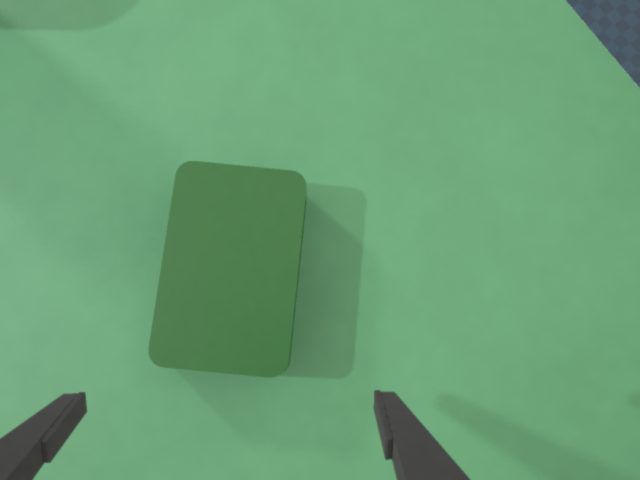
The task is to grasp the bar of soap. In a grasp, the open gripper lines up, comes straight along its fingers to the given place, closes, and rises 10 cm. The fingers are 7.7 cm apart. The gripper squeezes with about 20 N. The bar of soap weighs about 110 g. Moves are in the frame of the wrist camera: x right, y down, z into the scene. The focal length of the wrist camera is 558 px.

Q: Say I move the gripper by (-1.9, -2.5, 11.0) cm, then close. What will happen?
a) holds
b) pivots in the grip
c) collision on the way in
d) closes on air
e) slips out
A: a

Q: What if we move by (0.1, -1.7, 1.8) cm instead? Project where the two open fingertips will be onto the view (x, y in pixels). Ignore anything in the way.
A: (117, 325) and (372, 324)

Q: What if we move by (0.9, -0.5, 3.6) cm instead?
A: (160, 353) and (391, 352)

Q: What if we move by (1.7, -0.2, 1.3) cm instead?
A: (165, 383) and (428, 381)

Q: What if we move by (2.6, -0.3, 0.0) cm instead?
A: (184, 390) and (470, 388)
